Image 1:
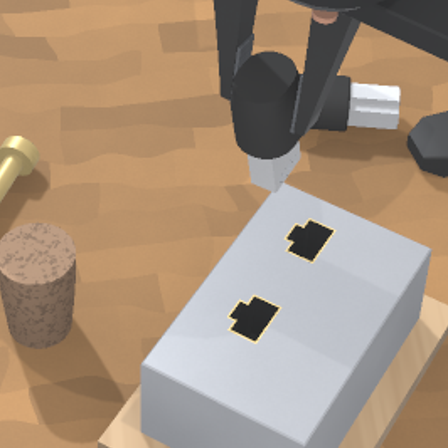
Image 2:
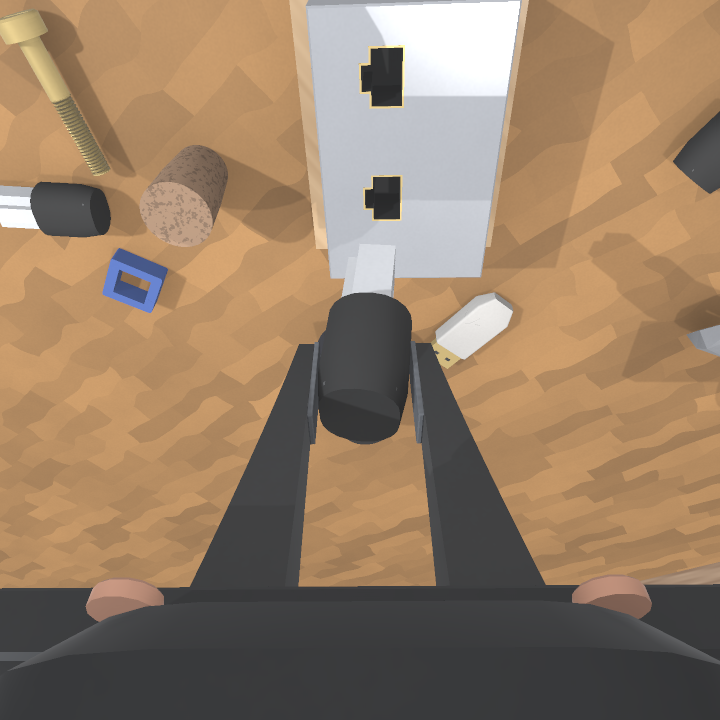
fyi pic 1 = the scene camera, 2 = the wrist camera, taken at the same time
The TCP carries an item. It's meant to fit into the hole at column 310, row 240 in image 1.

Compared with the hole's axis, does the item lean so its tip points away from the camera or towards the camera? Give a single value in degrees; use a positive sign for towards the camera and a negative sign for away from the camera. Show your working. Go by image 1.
Tip at [276, 170]
30 mm back along its center line: [266, 88]
If it were straight, that would be at [283, 79]
The difference has a component of 8.9 px towards the camera
At about 3.2 px/mm, that's 8.9 / 3.2 = 2.8 mm
Its rear end leans asin(2.8 / 30) = 5° that way, so its tip points away from the camera
Answer: -5

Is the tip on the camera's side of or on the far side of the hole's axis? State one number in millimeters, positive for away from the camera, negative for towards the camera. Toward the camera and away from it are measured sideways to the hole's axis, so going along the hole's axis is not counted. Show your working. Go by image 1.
Image 1: tip at [276, 170], hole at [310, 240]
Image 2: tip at [377, 267], hole at [386, 78]
Let g be the gap along the axis, d the offset away from image 1's camera, and s the offset to the right in image 1
s ≈ -10.0 mm
In image 1 it looks 15.2 mm out along the axis: 0.64 g + 0.76 d + 0.01 s = 15.2
In image 2 it looks 32.1 mm out along the axis: 0.28 g - 0.87 d - 0.4 s = 32.1
Solving: g = 45.0 mm, d = -17.8 mm
Answer: -17.8

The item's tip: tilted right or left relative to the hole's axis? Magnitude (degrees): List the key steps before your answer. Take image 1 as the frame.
Tip at [276, 170]
30 mm back along its center line: [266, 88]
If it were straight, that would be at [283, 79]
The difference has a component of 16.6 px left
At about 4.55 px/mm, that's 16.6 / 4.55 = 3.6 mm
Its rear end leans asin(3.6 / 30) = 7° that way, so its tip points right
Answer: 7 degrees right

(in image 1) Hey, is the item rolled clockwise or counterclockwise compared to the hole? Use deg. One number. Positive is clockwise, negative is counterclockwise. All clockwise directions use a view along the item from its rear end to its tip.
1

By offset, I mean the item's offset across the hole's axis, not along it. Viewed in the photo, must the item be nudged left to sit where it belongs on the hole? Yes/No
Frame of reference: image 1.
No

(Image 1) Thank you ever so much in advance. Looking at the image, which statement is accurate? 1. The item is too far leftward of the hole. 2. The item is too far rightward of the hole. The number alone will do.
1
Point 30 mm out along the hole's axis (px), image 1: [319, 162]
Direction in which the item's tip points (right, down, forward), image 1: [0.08, 0.66, 0.75]
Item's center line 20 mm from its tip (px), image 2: [367, 347]
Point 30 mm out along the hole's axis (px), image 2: [386, 129]
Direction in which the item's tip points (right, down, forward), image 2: [0.10, -0.79, 0.61]
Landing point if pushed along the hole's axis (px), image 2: [379, 166]
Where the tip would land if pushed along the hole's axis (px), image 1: [266, 291]

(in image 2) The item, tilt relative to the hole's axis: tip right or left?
Right
